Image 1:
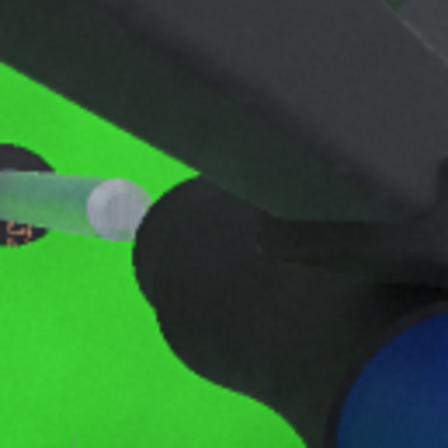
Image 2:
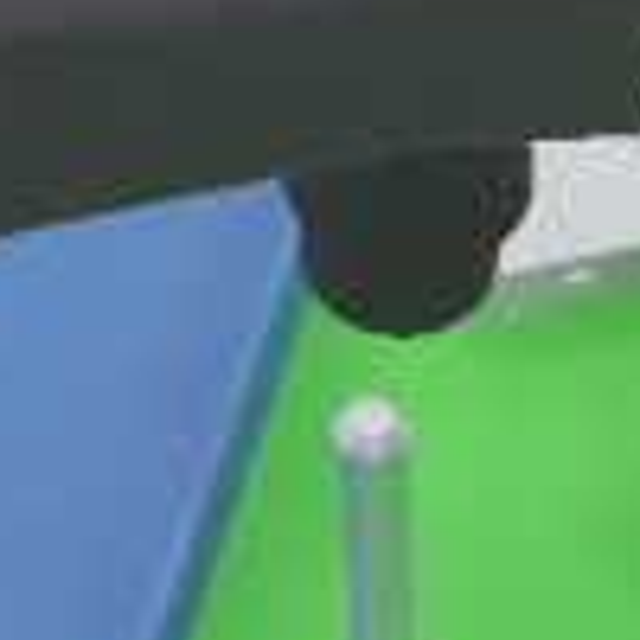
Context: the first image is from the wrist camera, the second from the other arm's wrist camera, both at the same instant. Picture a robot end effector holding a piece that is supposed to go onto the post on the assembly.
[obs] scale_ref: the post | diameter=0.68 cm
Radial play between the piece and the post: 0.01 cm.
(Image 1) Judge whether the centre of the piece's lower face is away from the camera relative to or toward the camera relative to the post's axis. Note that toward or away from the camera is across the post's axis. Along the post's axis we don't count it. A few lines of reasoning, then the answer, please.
Image 1: leading end at [222, 254], post at [124, 211]
Image 2: leading end at [397, 251], post at [371, 418]
Let g be the gap along the axis, d the offset away from image 1's camera, and s the offset downward in image 1
s ≈ 2.9 mm
In image 1 it looks 8.7 mm out along the axis: 0.28 g + 0.96 d - 0.03 s = 8.7
In image 2 it looks 13.4 mm out along the axis: 0.6 g + 0.34 d - 0.73 s = 13.4
Solving: g = 24.8 mm, d = 1.9 mm
So: away
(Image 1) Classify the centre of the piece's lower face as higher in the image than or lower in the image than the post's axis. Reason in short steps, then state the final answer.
Leading end at [222, 254], post at [124, 211]
Gap along the axis ≈ 24.9 mm
Pushed straight on, it lands at [138, 239]
Its miss has a component of 26.2 px down in the image
Scale that way ≈ 9.18 px/mm
Offset = 26.2 / 9.18 = 2.9 mm
So: lower
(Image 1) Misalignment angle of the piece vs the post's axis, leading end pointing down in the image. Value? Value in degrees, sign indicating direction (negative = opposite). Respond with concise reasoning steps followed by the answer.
Leading end at [222, 254]
30 mm back along its center line: [344, 344]
If it were straight, that would be at [358, 278]
The difference has a component of 67.8 px down in the image
At about 12.31 px/mm, that's 67.8 / 12.31 = 5.5 mm
Its back end leans asin(5.5 / 30) = 11° that way, so its leading end points up in the image
So: -11
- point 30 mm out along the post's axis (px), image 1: [227, 224]
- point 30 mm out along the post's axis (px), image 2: [360, 194]
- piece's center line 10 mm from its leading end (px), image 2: [405, 186]
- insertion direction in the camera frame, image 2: [0.11, 0.68, 0.73]
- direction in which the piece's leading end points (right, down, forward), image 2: [0.04, 0.54, 0.84]
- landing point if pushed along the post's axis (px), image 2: [404, 434]
